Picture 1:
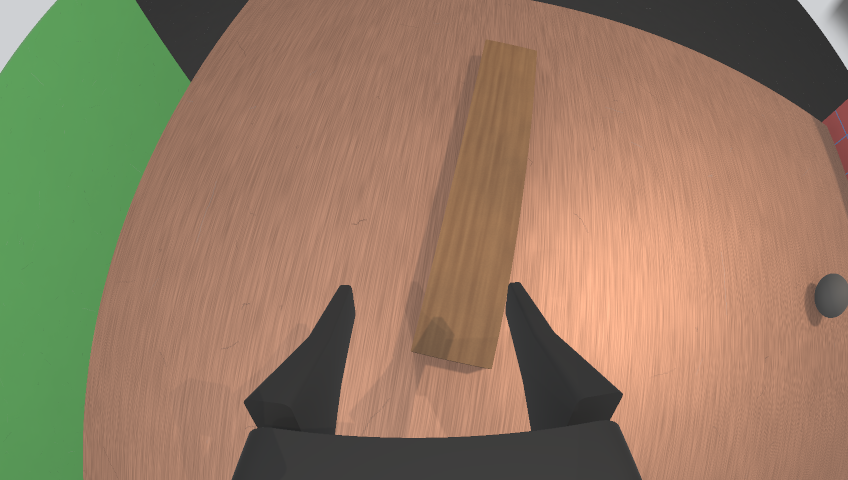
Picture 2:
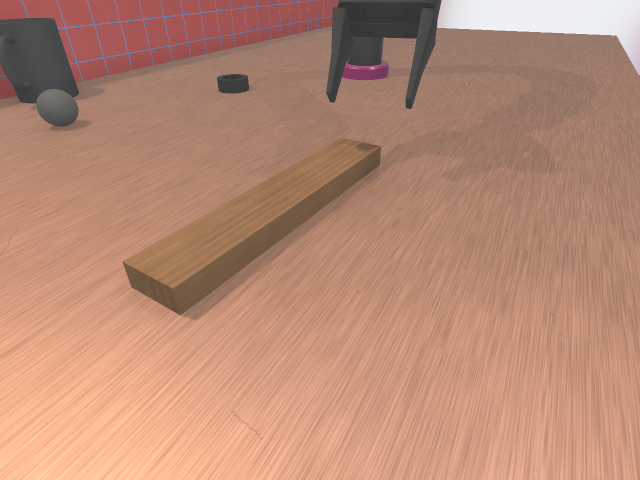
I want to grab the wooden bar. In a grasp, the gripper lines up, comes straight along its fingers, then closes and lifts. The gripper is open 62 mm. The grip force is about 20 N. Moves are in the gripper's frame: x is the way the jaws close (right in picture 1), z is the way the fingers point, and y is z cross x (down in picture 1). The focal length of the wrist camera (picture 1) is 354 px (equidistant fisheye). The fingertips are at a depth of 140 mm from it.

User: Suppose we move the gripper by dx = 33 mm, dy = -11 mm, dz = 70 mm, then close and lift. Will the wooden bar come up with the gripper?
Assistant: Yes.

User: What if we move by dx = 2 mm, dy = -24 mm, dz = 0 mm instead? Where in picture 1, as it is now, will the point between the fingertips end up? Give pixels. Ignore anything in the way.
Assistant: (435, 245)

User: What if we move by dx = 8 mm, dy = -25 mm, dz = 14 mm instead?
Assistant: (449, 227)

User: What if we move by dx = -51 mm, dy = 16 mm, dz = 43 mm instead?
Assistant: (334, 278)

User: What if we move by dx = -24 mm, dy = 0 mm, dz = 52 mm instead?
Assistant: (383, 243)

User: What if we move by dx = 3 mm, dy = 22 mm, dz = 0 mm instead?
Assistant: (436, 341)

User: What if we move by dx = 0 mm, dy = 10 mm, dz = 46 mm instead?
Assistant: (429, 265)

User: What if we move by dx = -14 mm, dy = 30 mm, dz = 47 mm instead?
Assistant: (404, 295)

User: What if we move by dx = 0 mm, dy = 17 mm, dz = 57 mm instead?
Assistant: (428, 266)
